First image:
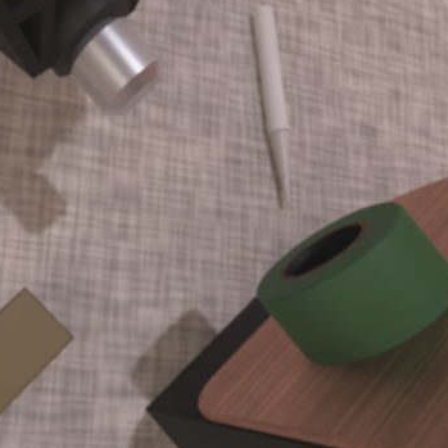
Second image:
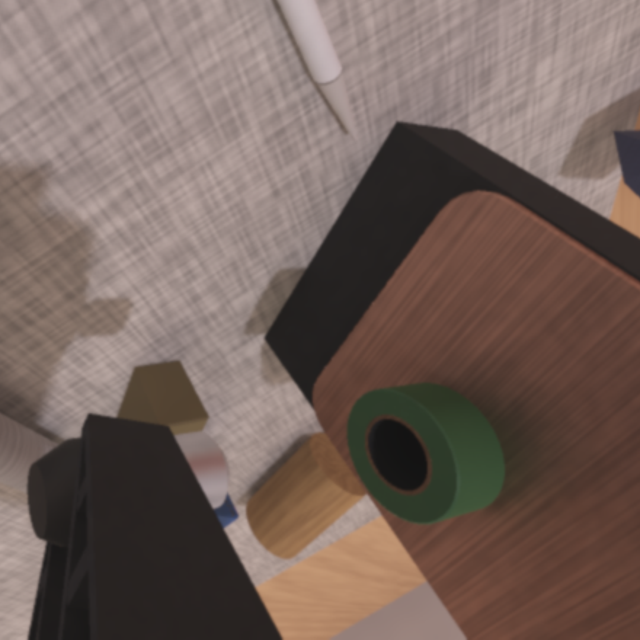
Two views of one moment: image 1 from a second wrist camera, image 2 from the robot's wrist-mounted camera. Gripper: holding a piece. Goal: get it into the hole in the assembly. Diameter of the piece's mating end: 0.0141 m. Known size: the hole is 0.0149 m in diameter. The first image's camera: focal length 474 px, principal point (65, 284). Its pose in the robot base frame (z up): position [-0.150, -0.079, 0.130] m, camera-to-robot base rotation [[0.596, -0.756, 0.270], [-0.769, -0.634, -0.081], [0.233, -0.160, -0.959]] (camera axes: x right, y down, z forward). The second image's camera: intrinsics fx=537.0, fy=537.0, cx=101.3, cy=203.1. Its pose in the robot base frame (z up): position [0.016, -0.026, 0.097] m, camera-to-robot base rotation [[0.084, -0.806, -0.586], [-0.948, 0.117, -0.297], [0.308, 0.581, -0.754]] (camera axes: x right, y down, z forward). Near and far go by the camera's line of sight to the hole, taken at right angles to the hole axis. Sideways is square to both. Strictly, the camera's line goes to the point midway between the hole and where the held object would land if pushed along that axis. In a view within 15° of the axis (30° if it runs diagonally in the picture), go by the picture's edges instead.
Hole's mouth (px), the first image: (321, 251)
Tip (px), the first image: (139, 97)
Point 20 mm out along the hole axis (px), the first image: (252, 165)
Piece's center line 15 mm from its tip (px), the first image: (89, 35)
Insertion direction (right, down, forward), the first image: [0.64, 0.77, 0.03]
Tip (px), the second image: (215, 467)
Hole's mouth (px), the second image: (396, 454)
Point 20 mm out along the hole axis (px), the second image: (330, 468)
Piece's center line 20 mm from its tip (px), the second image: (127, 483)
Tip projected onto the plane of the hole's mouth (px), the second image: (366, 437)
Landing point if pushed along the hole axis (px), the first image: (282, 271)
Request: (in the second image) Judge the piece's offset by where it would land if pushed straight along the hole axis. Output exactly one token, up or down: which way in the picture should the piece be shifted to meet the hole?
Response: down
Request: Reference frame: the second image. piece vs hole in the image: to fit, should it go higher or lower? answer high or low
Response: low
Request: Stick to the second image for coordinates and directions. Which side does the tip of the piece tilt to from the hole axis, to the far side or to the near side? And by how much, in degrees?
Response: 0 degrees
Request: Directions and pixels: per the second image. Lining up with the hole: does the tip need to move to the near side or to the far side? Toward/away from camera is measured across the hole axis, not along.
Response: Near side
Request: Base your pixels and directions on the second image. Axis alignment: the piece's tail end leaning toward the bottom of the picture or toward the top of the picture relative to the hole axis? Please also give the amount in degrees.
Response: 0 degrees
